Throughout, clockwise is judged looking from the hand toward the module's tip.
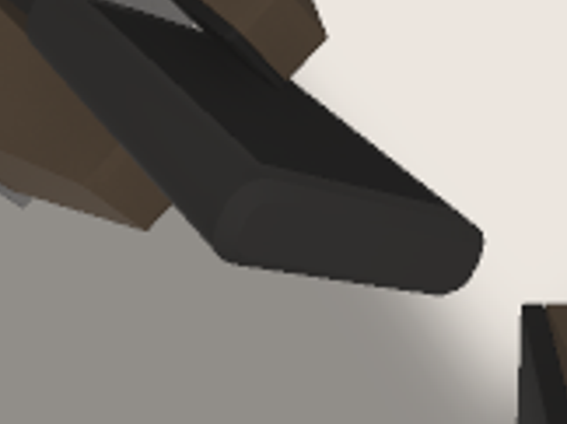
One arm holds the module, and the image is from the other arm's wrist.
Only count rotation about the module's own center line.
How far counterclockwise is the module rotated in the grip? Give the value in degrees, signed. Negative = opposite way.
-23.7

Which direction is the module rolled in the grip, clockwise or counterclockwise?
Clockwise
